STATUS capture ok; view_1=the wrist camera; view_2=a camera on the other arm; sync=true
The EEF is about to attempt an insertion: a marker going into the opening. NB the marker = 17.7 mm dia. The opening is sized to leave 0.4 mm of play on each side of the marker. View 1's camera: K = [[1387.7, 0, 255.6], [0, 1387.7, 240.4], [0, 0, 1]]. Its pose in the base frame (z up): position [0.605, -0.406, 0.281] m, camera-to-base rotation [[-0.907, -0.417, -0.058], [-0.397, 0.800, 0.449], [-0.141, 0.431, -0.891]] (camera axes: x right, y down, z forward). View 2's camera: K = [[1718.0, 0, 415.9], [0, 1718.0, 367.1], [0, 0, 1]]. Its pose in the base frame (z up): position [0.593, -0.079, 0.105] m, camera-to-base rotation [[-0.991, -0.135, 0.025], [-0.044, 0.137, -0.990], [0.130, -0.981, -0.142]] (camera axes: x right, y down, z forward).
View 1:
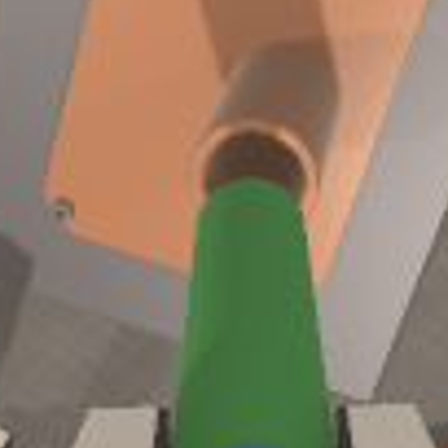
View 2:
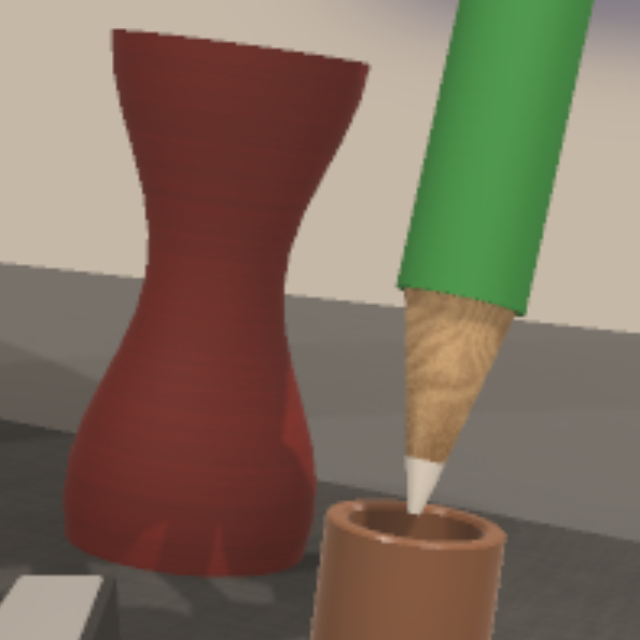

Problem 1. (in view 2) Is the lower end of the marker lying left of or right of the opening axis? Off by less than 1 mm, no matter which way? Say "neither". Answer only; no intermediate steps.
neither

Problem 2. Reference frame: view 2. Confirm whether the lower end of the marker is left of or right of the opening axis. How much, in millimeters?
0 mm

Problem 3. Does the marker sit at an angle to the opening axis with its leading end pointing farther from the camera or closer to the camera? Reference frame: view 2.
Closer

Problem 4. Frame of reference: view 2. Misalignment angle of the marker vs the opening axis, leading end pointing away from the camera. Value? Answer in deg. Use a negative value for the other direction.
-10

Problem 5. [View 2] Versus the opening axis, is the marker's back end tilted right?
Yes

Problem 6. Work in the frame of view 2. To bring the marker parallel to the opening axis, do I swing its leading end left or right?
Right
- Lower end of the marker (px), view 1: (250, 182)
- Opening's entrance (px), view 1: (253, 181)
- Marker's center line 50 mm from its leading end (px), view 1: (251, 275)
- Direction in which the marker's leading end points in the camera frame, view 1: [-0.01, -0.31, 0.95]
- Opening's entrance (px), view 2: (416, 521)
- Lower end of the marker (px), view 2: (413, 513)
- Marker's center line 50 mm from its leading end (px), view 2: (494, 146)
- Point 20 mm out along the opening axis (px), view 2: (436, 373)
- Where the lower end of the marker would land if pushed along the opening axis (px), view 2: (412, 520)
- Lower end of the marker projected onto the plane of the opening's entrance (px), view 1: (251, 179)
